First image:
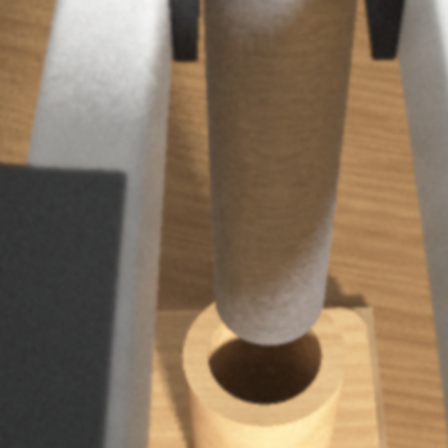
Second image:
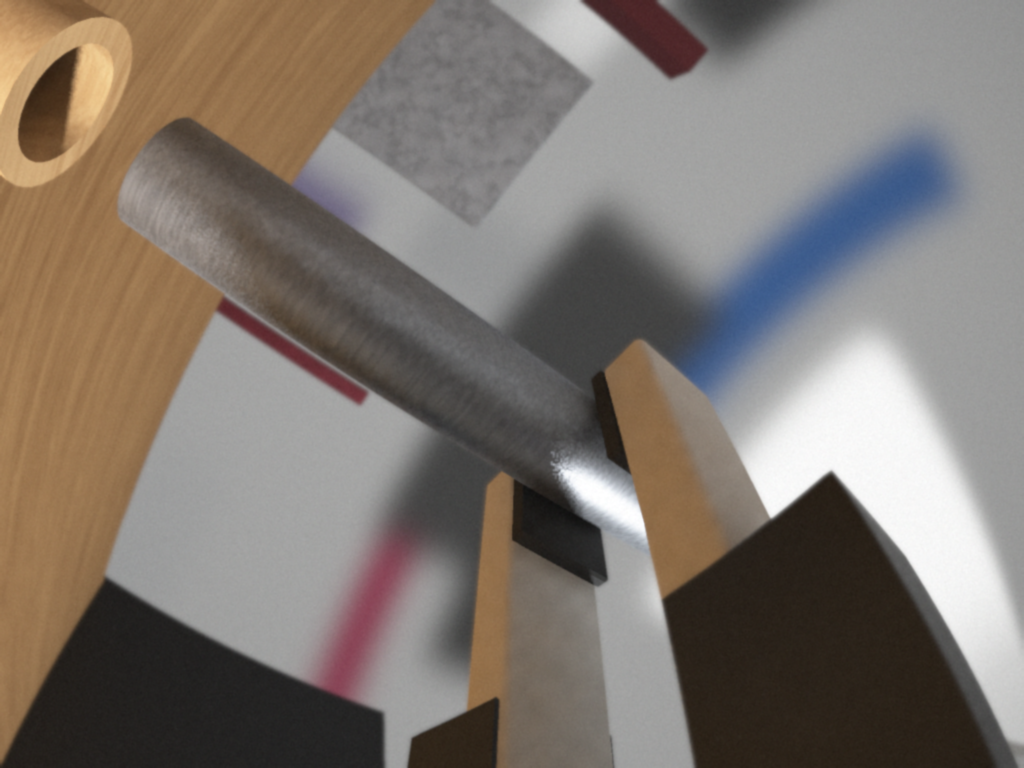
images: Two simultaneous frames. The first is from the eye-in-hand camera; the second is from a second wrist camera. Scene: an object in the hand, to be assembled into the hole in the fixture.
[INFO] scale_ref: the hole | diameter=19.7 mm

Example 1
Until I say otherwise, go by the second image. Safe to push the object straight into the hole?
Yes. It's lined up and straight, so push it straight in.
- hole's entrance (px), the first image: (264, 355)
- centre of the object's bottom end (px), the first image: (269, 298)
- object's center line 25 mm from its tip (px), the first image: (272, 211)
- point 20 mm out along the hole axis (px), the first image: (266, 301)
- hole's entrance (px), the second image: (67, 104)
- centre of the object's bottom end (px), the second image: (158, 170)
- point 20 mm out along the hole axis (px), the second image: (153, 164)
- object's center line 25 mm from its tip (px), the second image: (295, 265)
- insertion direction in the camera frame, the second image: [-0.78, -0.53, -0.33]
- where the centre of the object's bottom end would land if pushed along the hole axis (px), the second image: (66, 106)
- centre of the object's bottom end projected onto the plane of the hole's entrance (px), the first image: (266, 355)
